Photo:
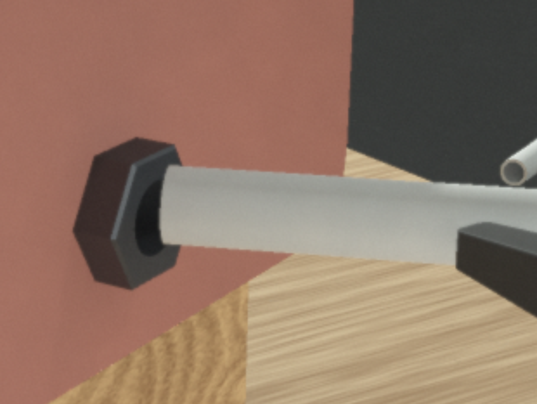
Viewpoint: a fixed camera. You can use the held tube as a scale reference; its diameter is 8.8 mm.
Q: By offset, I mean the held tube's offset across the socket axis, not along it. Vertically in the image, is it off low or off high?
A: High

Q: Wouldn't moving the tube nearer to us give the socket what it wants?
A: No

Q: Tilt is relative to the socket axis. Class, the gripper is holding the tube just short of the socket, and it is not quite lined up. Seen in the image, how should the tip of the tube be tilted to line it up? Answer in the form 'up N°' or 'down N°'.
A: up 8°

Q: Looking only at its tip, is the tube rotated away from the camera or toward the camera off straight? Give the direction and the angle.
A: Toward the camera, 20°

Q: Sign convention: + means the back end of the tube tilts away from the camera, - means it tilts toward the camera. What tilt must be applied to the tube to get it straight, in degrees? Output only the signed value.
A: -20

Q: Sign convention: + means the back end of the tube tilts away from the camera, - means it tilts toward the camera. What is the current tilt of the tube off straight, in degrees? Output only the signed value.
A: +20
